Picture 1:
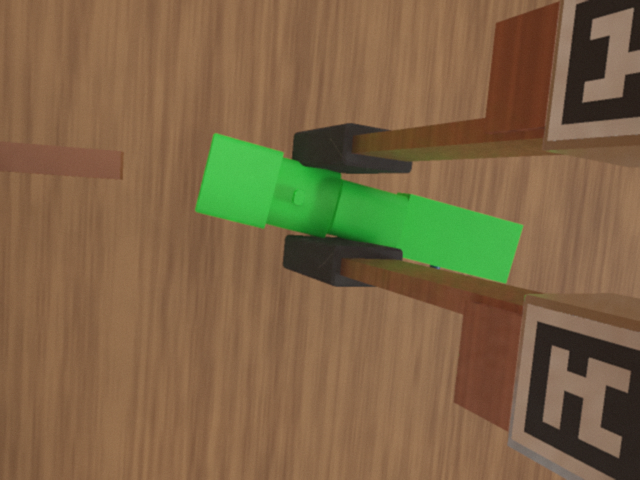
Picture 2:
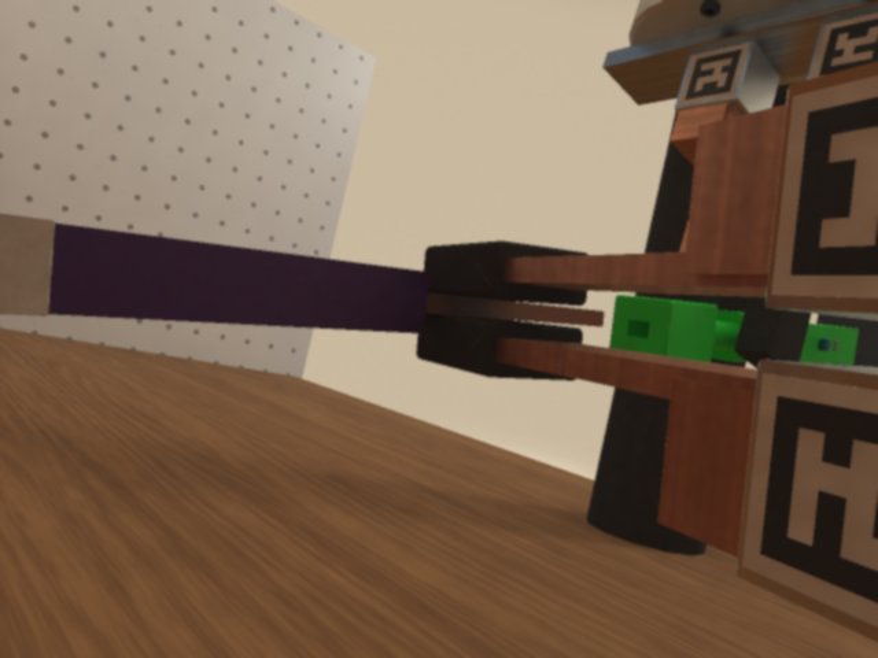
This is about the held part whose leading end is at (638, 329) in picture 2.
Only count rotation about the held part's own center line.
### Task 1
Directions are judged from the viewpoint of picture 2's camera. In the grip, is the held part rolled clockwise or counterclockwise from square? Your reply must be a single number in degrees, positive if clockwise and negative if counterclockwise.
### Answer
+2
